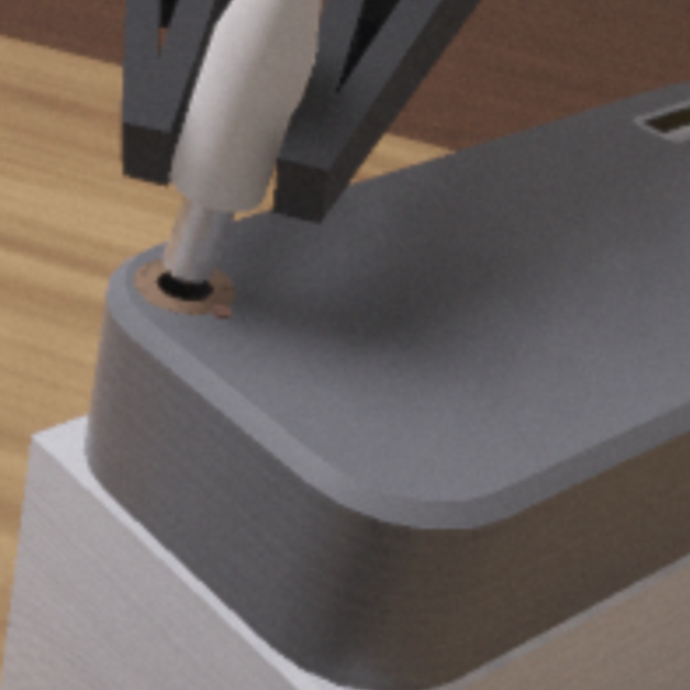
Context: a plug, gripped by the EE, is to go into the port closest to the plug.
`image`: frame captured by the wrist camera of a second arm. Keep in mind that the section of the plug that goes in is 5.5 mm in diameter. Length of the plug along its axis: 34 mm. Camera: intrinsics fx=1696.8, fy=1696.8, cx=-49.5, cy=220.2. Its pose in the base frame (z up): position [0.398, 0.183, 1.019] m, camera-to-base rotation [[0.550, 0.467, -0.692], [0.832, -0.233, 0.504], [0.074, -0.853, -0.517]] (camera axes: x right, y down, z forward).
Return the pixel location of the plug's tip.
[186, 271]

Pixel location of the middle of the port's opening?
[184, 285]

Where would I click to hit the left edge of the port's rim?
[156, 280]

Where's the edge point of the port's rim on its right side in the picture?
[212, 290]

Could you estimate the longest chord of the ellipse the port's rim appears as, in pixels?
57

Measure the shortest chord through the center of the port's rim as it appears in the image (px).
30

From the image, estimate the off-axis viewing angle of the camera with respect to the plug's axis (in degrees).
57

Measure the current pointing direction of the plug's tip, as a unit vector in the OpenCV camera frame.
[-0.20, 0.81, 0.55]

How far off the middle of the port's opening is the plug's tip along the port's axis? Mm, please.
2.5 mm

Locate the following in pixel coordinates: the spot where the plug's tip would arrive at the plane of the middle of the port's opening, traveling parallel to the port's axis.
[182, 291]

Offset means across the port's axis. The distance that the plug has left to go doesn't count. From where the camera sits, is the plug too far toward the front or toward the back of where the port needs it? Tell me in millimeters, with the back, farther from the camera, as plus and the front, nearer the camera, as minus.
-1.2 mm

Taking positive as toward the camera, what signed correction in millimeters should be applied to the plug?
-1.2 mm

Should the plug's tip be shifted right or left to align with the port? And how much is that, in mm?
0.1 mm right

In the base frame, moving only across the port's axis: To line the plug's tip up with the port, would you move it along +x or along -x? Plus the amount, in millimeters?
0.8 mm -x

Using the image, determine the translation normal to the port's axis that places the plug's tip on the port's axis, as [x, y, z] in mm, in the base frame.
[-0.8, 0.9, 0.0]

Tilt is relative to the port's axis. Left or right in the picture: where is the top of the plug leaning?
Right

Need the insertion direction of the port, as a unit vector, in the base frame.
[0.00, 0.00, -1.00]

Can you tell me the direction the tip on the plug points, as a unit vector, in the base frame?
[-0.11, -0.08, -0.99]

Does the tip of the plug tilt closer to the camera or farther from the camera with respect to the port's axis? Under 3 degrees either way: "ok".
ok
